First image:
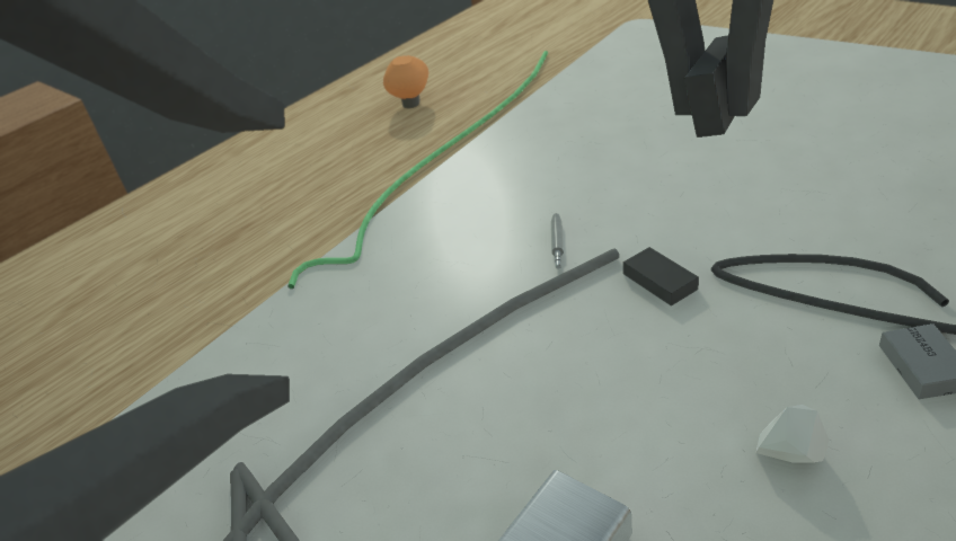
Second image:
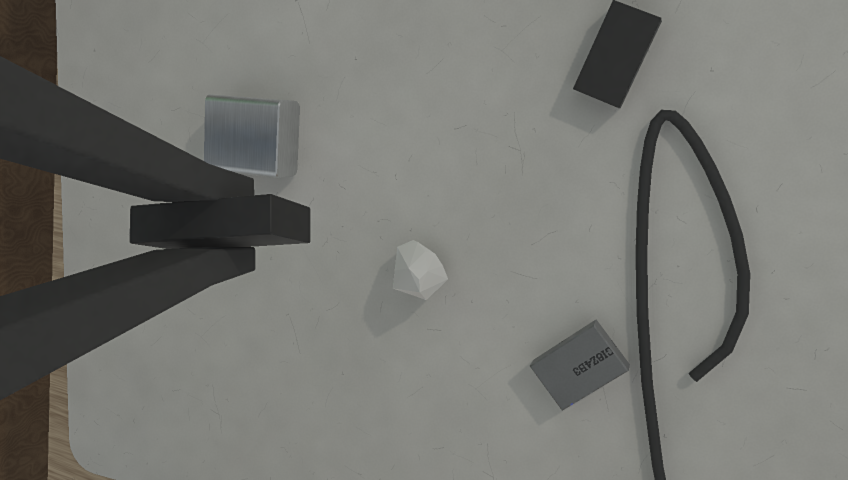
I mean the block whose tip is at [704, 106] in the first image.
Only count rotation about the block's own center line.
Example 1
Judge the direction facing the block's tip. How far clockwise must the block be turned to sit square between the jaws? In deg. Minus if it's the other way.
8
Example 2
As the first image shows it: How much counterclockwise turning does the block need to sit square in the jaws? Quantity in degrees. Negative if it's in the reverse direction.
-8
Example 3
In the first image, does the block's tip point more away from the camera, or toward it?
Toward
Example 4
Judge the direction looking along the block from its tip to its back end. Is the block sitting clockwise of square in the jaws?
No
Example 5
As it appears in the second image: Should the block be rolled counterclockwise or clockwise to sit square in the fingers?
Counterclockwise
